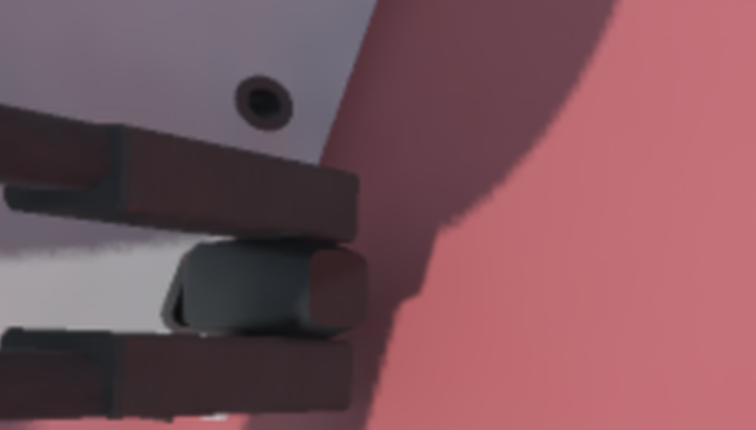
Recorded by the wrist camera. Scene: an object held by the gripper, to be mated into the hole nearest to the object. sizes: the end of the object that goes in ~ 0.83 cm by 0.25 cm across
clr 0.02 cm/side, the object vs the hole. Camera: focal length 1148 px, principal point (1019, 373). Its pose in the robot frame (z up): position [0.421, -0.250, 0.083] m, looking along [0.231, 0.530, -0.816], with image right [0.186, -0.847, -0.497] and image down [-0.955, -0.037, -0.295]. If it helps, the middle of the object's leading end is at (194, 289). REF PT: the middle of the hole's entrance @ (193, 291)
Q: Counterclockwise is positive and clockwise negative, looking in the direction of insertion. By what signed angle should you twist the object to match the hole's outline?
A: -16°
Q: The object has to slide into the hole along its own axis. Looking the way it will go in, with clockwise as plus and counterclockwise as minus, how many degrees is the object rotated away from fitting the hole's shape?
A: -16°
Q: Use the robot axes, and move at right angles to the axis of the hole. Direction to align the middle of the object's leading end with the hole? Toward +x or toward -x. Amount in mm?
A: 0.0 mm
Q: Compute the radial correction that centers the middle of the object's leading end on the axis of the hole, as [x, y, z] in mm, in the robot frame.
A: [0.0, 0.0, -0.7]
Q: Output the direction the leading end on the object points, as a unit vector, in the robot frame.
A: [0.00, 1.00, 0.00]
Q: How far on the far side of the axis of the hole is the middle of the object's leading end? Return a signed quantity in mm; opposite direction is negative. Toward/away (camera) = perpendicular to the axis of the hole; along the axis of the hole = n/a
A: -0.6
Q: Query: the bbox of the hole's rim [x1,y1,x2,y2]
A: [171, 256, 215, 326]
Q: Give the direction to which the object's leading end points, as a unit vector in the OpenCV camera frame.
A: [-0.85, -0.04, 0.53]
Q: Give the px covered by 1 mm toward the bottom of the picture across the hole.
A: 8.5
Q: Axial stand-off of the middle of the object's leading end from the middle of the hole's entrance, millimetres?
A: 1.7 mm
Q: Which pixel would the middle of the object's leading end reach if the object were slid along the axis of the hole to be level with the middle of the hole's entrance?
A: (187, 289)
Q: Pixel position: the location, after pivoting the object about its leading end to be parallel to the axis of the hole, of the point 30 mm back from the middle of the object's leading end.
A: (331, 288)
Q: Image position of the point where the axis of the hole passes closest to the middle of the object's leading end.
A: (200, 291)
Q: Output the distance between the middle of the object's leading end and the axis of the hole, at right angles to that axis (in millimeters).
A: 0.7 mm
